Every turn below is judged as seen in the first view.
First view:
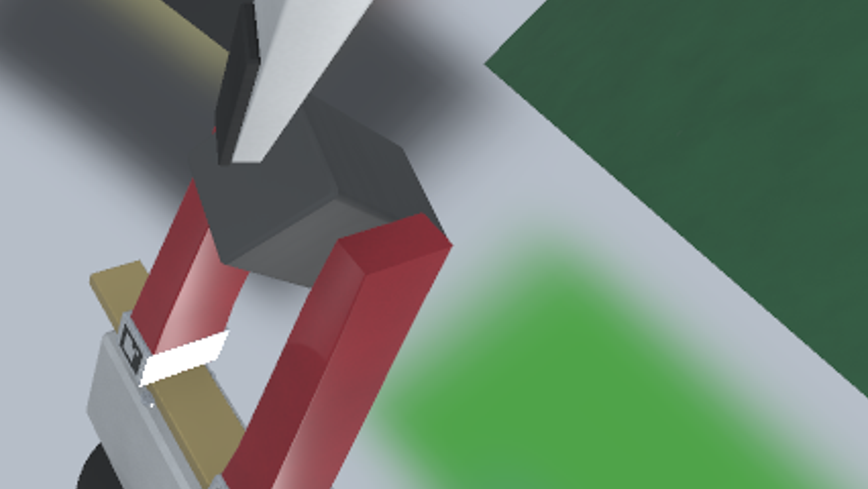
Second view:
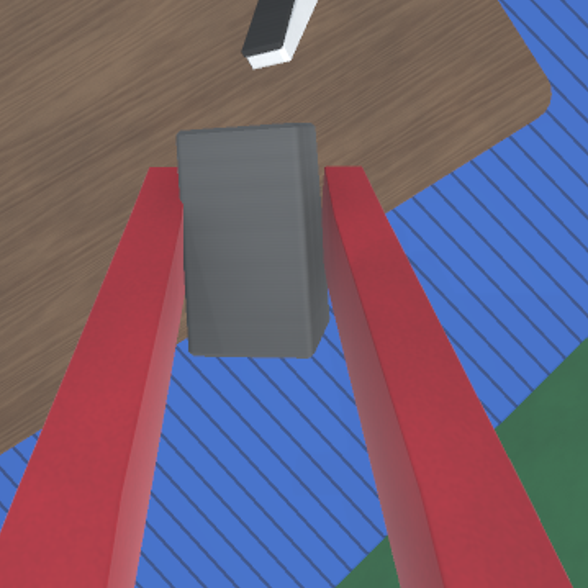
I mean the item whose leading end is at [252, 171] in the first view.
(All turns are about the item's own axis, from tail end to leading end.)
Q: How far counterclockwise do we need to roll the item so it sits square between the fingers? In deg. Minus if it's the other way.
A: 15
